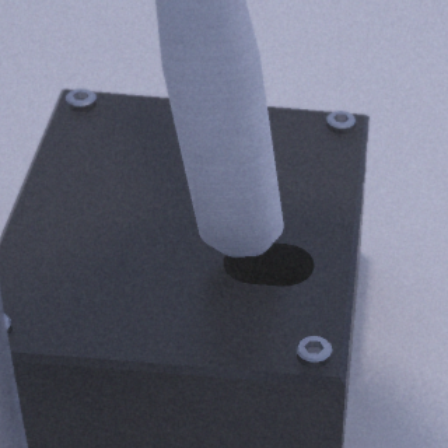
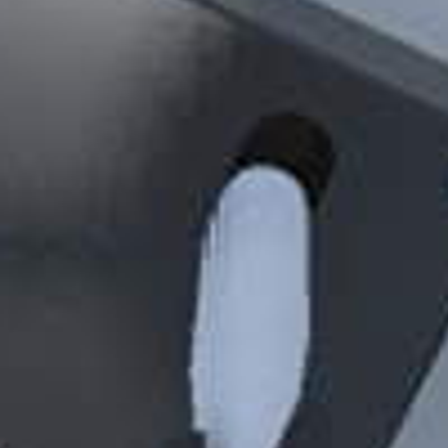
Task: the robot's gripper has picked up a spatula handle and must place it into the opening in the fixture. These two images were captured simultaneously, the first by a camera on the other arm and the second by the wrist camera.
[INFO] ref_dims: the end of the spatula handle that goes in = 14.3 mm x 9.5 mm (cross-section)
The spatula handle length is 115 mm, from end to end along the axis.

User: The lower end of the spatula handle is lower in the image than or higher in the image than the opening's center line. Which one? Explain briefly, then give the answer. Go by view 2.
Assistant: Leading end at (255, 213), opening at (278, 177)
Gap along the axis ≈ 3.1 mm
Pushed straight in, it lands at (256, 206)
Its miss has a component of 29.4 px down in the image
Scale that way ≈ 8.45 px/mm
Offset = 29.4 / 8.45 = 3.5 mm
=> lower
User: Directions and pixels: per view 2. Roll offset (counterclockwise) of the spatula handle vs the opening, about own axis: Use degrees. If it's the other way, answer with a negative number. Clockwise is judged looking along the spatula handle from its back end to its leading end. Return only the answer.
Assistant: 3
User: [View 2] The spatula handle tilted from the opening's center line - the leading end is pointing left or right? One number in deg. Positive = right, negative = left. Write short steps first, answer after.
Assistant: Leading end at (255, 213)
50 mm back along its center line: (247, 414)
If it were straight, that would be at (238, 357)
The difference has a component of 7.9 px right
At about 11.18 px/mm, that's 7.9 / 11.18 = 0.7 mm
Its back end leans asin(0.7 / 50) = 1° that way, so its leading end points left
=> -1
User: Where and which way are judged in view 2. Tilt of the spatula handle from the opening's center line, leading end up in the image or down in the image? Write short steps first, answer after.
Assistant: Leading end at (255, 213)
50 mm back along its center line: (247, 414)
If it were straight, that would be at (238, 357)
The difference has a component of 58.3 px down in the image
At about 10.65 px/mm, that's 58.3 / 10.65 = 5.5 mm
Its back end leans asin(5.5 / 50) = 6° that way, so its leading end points up in the image
=> up
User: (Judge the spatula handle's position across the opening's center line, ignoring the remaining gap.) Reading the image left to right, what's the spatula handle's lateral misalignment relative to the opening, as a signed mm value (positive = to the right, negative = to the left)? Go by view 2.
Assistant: -2.6 mm
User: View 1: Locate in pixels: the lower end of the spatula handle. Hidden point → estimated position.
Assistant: (244, 244)
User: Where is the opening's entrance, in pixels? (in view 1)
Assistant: (268, 263)
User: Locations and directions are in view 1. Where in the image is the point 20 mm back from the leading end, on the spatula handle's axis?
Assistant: (227, 153)
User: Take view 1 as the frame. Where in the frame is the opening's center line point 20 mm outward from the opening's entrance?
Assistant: (267, 170)
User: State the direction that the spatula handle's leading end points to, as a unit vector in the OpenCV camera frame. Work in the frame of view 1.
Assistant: [0.02, 0.61, 0.79]
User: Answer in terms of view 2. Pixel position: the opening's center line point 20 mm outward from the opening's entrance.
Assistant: (275, 222)
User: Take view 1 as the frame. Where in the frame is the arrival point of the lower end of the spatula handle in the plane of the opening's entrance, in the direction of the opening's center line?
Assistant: (245, 258)
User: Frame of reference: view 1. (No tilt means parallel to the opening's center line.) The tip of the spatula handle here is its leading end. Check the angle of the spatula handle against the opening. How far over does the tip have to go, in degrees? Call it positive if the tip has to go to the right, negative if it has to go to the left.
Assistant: -6°
